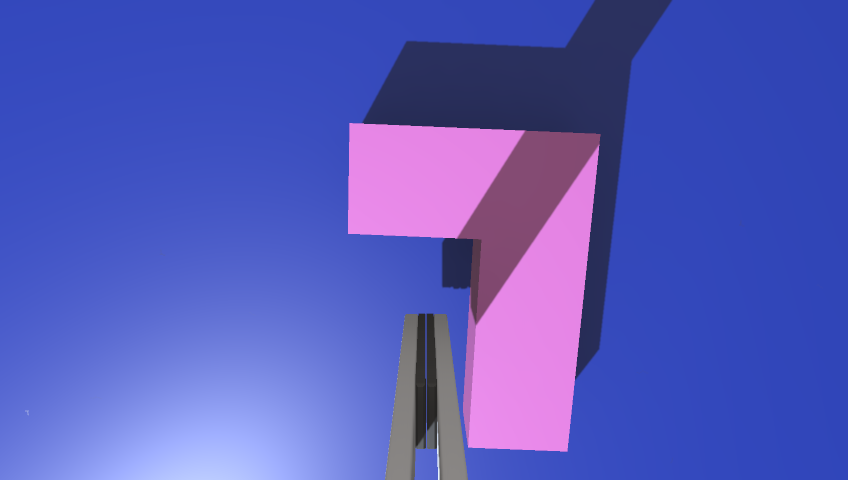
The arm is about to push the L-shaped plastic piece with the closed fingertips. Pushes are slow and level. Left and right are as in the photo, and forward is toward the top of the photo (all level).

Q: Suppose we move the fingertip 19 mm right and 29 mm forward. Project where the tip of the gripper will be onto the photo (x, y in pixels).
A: [496, 232]

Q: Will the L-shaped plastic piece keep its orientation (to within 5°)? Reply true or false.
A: true

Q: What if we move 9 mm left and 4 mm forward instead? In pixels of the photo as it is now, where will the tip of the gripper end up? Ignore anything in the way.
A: [393, 322]

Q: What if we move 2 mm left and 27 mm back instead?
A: [419, 429]

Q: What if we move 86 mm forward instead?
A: [426, 1]

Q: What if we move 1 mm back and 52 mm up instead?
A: [426, 456]
